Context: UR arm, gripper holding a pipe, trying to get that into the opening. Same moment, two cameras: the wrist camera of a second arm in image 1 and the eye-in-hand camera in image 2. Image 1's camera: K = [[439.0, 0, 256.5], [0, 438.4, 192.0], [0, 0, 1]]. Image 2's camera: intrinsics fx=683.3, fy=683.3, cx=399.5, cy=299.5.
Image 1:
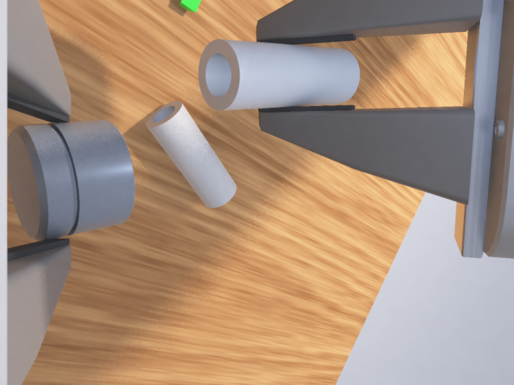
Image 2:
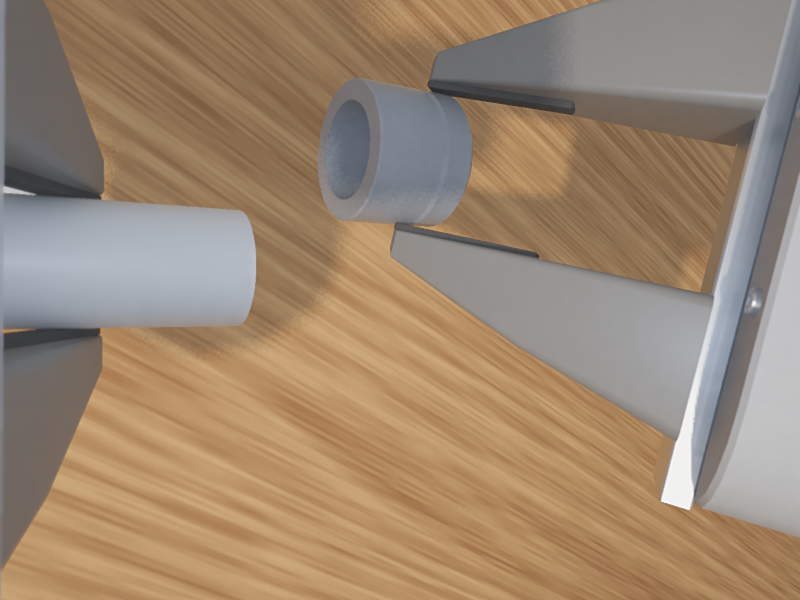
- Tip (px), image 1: [217, 75]
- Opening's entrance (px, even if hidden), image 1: [111, 172]
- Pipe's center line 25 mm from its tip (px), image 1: [277, 76]
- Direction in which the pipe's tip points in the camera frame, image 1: [-0.75, 0.16, -0.65]
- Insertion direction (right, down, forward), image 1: [-0.75, 0.16, -0.65]
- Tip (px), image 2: [236, 268]
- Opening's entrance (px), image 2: [346, 150]
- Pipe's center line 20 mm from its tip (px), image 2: [116, 264]
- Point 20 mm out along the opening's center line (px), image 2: [258, 138]
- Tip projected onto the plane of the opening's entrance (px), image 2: [379, 272]
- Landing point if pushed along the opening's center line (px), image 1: [125, 74]
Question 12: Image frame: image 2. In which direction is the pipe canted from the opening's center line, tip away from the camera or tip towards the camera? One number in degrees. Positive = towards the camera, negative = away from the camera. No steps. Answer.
0
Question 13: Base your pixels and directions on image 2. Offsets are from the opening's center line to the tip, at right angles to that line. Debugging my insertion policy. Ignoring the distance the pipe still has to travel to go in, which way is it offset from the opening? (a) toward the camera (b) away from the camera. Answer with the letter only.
a
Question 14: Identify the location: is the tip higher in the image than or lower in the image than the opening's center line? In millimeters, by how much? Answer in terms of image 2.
25 mm lower
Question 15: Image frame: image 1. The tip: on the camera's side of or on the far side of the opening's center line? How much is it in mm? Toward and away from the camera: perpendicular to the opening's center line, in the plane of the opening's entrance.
17 mm to the camera's side
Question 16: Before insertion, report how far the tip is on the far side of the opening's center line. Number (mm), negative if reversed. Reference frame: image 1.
-17
